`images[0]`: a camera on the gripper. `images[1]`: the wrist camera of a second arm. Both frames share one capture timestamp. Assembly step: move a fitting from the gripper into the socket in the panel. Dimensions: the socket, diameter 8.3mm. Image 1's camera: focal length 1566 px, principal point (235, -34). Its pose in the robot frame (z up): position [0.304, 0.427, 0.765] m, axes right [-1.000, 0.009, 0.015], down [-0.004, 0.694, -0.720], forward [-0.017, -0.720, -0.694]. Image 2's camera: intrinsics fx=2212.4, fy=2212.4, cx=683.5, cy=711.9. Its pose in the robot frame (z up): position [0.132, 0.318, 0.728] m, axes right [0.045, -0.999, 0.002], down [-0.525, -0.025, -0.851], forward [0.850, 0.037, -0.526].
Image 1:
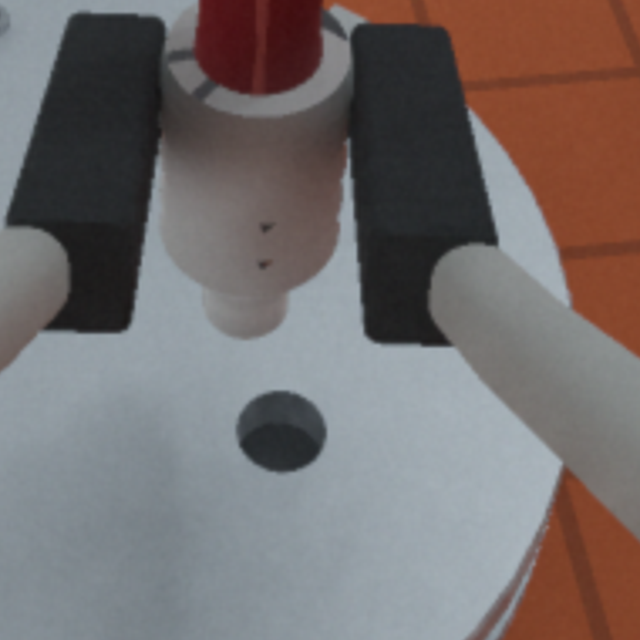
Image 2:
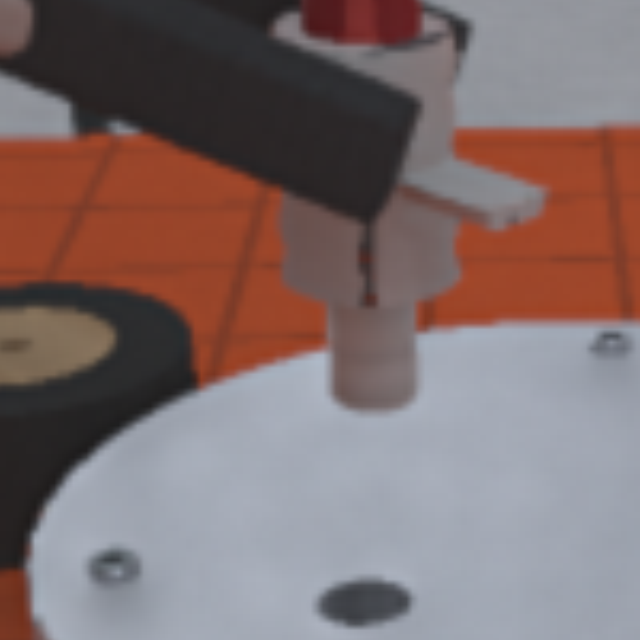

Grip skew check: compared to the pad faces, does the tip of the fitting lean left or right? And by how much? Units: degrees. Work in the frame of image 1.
Left, 1°
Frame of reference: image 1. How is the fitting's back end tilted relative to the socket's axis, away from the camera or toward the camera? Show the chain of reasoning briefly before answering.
Tip at (245, 305)
30 mm back along its center line: (258, 51)
If it were straight, that would be at (253, 64)
The difference has a component of 13.2 px away from the camera
At about 10.32 px/mm, that's 13.2 / 10.32 = 1.3 mm
Its back end leans asin(1.3 / 30) = 2° that way, so its tip points toward the camera
So: Away
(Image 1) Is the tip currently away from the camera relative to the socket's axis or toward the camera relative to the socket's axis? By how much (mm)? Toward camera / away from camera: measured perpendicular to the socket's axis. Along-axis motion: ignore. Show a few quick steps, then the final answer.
Image 1: tip at (245, 305), socket at (281, 430)
Image 2: tip at (374, 395), socket at (363, 602)
Let g be the gap along the axis, d the offset away from image 1's camera, and s the offset to the right in image 1
s ≈ -3.7 mm
In image 1 it looks 9.9 mm out along the axis: 0.49 g + 0.87 d + 0.02 s = 9.9
In image 2 it looks 17.1 mm out along the axis: 0.88 g - 0.13 d - 0.46 s = 17.1
Solving: g = 17.7 mm, d = 1.5 mm
So: Away, 1.5 mm
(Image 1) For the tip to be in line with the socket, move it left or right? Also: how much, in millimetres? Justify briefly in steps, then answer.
Tip at (245, 305), socket at (281, 430)
Gap along the axis ≈ 17.7 mm
Pushed straight in, it lands at (241, 414)
Its miss has a component of 40.2 px left
Scale that way ≈ 10.9 px/mm
Offset = 40.2 / 10.9 = 3.7 mm
So: Right, 3.7 mm
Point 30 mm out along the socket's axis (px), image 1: (294, 233)
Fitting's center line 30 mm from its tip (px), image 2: (362, 32)
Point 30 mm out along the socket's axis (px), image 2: (335, 269)
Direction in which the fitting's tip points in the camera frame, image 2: [-0.04, 0.84, 0.54]
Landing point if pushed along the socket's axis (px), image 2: (389, 583)
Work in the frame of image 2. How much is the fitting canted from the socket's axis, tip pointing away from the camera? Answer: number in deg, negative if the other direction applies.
1
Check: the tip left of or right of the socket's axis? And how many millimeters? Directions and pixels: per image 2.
Right, 2.3 mm
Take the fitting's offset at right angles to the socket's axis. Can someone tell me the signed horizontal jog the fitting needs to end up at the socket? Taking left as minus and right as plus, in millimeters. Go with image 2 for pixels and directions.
-2.3 mm
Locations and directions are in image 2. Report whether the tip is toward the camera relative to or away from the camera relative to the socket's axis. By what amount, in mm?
Away, 3.2 mm
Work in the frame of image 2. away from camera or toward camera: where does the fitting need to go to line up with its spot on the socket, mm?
toward camera, 3.2 mm
